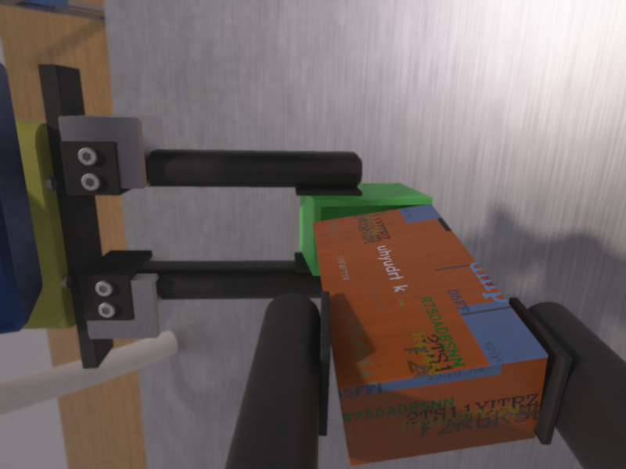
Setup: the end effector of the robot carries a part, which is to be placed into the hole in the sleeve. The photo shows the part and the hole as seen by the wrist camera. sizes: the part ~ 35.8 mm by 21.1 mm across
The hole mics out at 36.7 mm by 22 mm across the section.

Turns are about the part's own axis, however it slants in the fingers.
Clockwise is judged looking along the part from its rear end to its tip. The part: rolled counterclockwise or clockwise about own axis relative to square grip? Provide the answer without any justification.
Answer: counterclockwise
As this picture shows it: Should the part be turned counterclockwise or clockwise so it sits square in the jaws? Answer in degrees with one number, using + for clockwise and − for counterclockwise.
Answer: 9
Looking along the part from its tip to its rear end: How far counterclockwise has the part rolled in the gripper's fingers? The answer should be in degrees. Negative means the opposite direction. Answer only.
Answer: -9
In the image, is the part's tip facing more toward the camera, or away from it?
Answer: away
